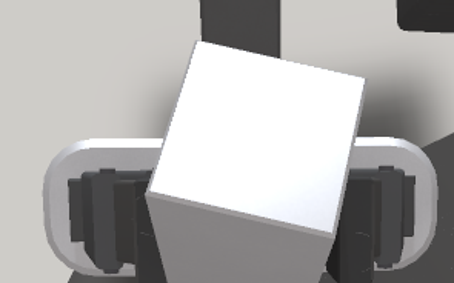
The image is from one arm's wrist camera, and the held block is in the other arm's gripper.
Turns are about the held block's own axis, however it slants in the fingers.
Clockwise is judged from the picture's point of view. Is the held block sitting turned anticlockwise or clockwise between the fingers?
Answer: clockwise
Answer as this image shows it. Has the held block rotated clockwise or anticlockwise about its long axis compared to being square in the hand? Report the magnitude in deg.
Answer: clockwise, 15 deg
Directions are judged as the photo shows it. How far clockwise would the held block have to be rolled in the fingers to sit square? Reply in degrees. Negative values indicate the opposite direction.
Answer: -15
